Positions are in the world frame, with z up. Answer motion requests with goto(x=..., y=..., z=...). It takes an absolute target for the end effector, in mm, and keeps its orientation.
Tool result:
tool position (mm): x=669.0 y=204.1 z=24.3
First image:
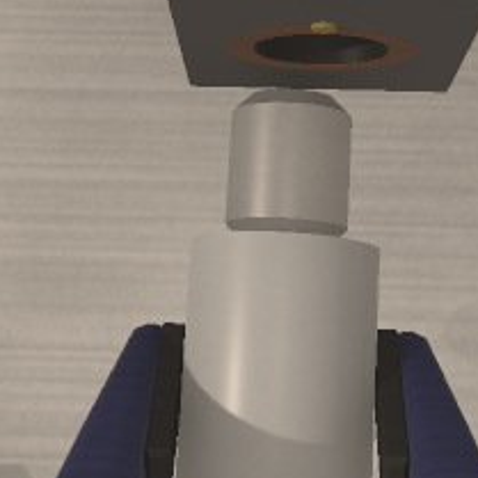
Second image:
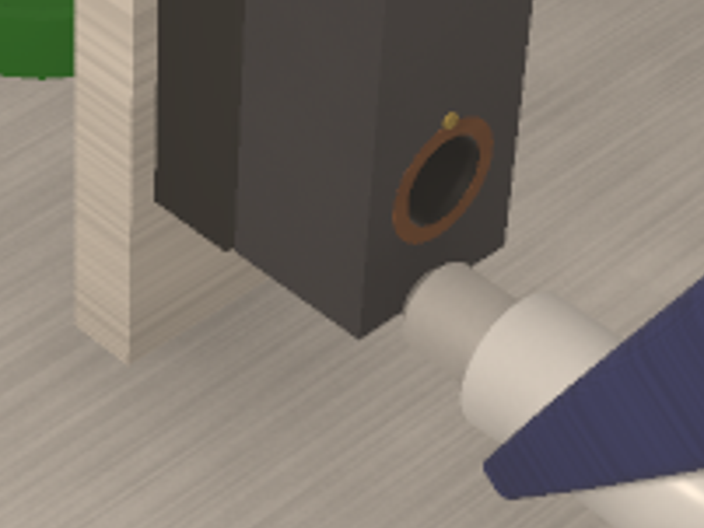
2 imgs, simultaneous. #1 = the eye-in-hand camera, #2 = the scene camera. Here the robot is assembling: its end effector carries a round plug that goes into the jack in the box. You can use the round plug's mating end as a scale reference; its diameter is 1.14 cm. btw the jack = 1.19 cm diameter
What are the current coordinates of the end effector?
x=669.0 y=204.1 z=24.3
